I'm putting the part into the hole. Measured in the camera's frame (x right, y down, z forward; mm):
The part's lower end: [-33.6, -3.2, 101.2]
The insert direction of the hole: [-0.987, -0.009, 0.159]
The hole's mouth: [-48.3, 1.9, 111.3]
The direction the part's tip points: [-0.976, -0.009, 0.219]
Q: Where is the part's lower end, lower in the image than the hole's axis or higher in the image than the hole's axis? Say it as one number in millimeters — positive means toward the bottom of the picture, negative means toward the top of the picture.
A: -5
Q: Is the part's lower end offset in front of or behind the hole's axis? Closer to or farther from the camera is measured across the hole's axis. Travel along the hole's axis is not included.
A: In front
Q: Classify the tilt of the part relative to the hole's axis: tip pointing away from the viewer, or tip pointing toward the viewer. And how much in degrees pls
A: 3.5 degrees away
